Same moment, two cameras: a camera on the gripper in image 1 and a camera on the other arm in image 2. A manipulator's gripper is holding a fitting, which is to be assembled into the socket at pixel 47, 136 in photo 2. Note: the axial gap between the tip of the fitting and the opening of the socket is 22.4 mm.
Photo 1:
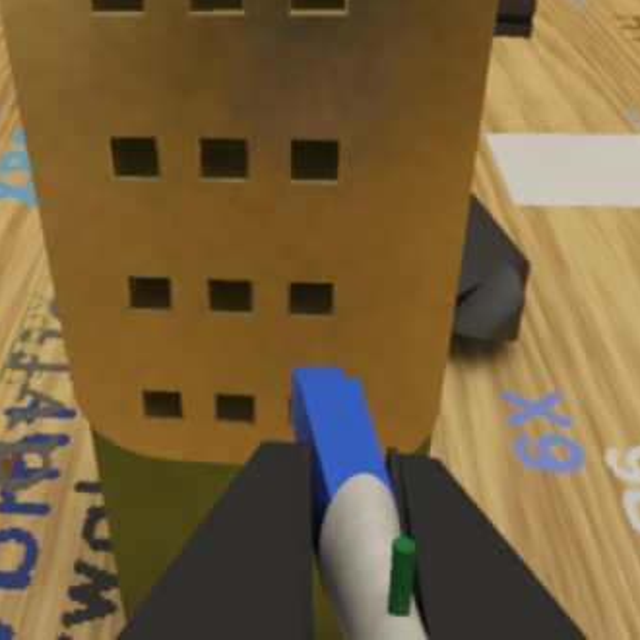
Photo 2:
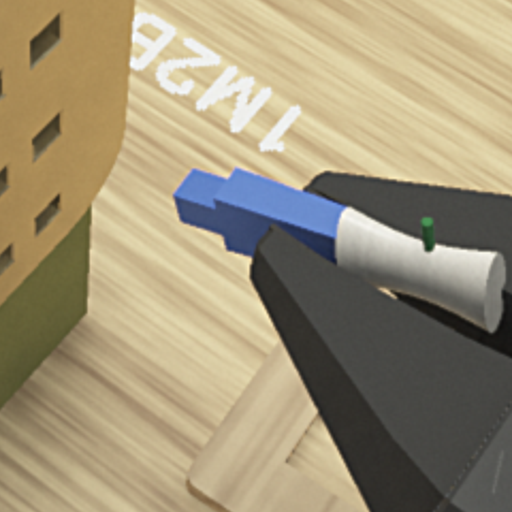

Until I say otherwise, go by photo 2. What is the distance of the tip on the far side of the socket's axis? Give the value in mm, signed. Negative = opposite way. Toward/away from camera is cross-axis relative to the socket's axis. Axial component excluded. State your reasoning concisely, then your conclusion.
Photo 2: tip at (185, 194), socket at (47, 136)
Photo 1: tip at (315, 389), socket at (311, 300)
Let g be the gap along the axis, d the offset away from photo 2's camera, and s the offset downward in photo 2
s ≈ -4.1 mm
In photo 2 it looks 18.2 mm out along the axis: 0.94 g + 0.35 d = 18.2
In photo 1 it looks 0.3 mm across the axis (right is positive): 0.42 d - 0.91 s = 0.3
Solving: g = 22.4 mm, d = -8.2 mm
So: -8.2

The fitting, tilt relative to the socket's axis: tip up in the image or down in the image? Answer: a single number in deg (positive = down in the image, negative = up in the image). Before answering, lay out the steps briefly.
Tip at (185, 194)
30 mm back along its center line: (408, 265)
If it were straight, that would be at (388, 335)
The difference has a component of 66.9 px up in the image
At about 8.65 px/mm, that's 66.9 / 8.65 = 7.7 mm
Its tail end leans asin(7.7 / 30) = 15° that way, so its tip points down in the image
So: 15

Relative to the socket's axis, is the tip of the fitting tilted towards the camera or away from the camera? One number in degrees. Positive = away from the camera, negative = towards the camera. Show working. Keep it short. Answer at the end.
If it were straight, the fitting would be seen about 76° from end-on
It's seen about 62° from end-on
Its tail end leans 76 - 62 = 14° towards the camera, so its tip points away from the camera
So: 14
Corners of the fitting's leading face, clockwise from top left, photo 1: (292, 365), (341, 366), (338, 412), (290, 411)
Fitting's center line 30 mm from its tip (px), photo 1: (383, 635)
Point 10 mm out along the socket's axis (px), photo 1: (312, 359)
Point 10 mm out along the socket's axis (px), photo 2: (105, 177)
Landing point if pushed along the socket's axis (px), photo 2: (47, 98)
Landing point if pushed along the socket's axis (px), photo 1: (313, 246)

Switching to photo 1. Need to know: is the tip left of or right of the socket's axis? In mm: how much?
Right, 0.3 mm

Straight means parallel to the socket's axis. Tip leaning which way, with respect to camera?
Away from the camera.

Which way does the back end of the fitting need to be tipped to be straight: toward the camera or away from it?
The back end needs to be tipped away from the camera.
